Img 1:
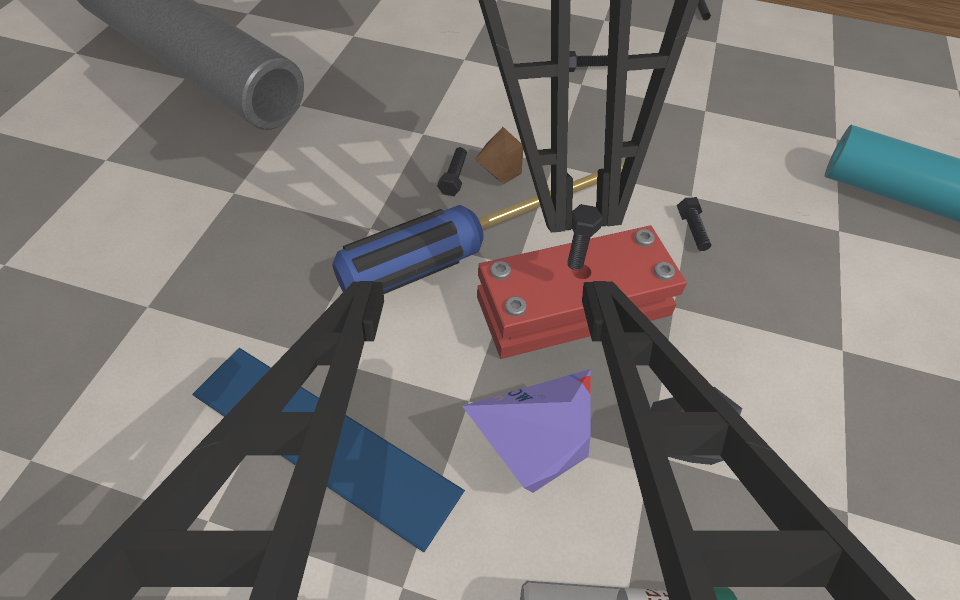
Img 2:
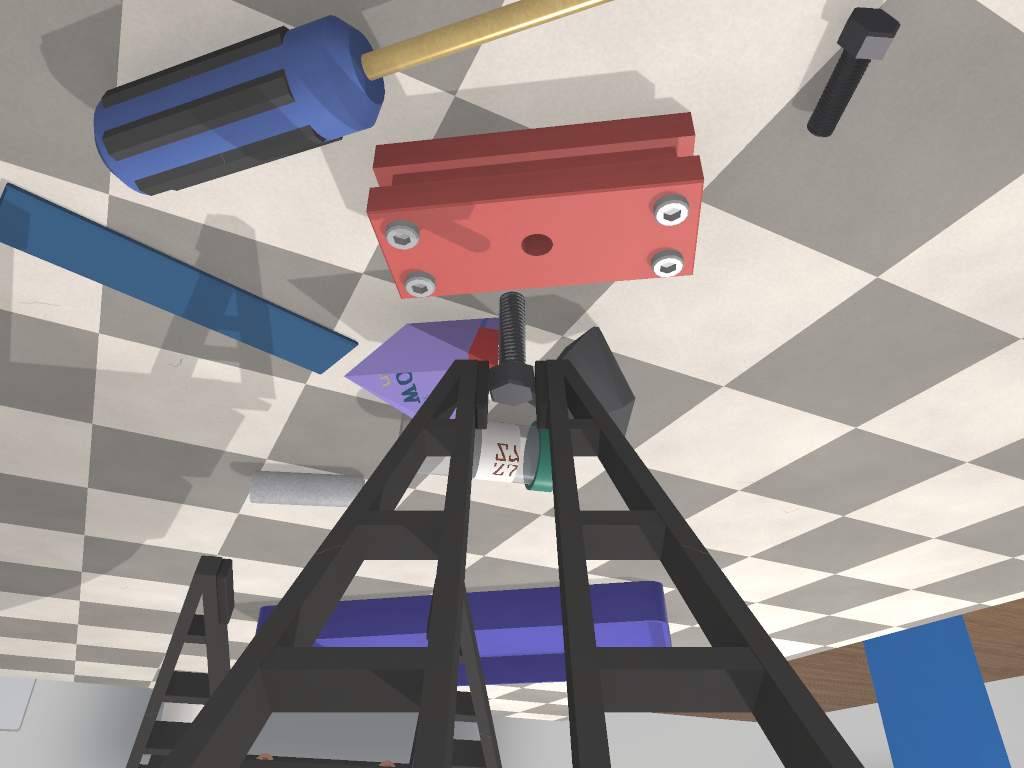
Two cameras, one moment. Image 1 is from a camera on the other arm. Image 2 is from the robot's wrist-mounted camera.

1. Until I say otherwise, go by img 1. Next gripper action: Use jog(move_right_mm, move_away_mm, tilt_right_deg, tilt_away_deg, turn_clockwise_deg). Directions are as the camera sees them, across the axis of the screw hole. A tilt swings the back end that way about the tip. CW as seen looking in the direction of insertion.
jog(2.4, 6.0, 0, 0, 0)
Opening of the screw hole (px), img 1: [581, 271]
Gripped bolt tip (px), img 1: [575, 264]
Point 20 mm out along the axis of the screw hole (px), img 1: [592, 228]
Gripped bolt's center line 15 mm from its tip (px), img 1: [583, 230]
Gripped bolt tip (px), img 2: [512, 299]
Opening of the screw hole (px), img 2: [536, 245]
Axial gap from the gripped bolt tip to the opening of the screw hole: 0.98 cm
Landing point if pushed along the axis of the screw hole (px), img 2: [512, 260]
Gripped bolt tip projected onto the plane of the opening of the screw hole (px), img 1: [570, 284]

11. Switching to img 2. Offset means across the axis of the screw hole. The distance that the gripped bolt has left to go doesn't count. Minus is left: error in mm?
-4.9 mm

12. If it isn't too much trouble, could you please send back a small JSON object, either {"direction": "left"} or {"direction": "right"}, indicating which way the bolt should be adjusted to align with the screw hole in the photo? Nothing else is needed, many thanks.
{"direction": "right"}
